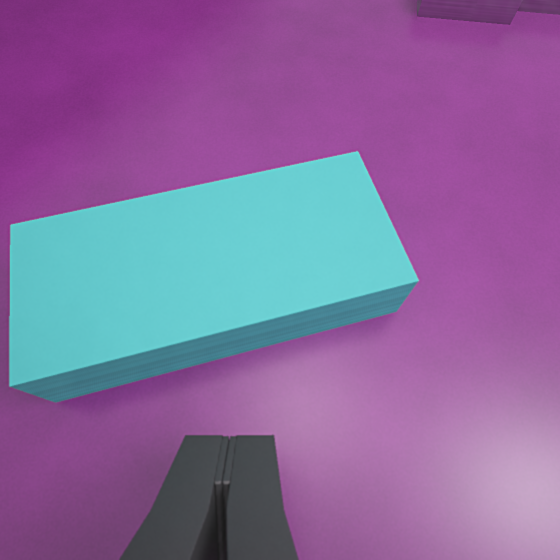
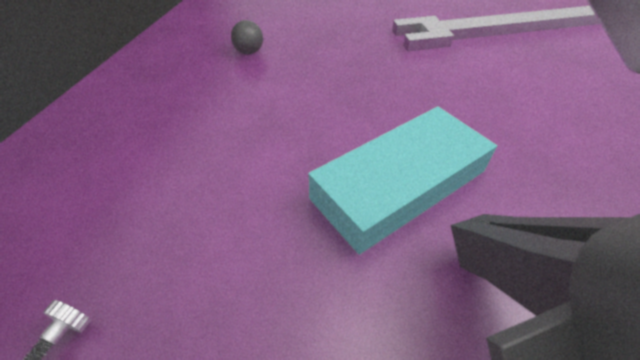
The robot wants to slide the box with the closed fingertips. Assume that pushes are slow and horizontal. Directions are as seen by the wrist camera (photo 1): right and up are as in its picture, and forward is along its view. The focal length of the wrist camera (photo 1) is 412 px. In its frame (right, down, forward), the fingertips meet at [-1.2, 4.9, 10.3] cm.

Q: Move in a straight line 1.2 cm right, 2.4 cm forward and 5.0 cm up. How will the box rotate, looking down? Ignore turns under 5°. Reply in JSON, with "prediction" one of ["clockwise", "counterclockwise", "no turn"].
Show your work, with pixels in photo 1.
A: The push goes from [231, 474] to [279, 275].
In photo 1, it goes mostly up.
The center of mass is at [214, 270]. Projected to the push's height, it's at [212, 266].
The push's line passes right of the center of mass.
Pushing up, right of the center of mass, turns it counterclockwise.
Answer: {"prediction": "counterclockwise"}
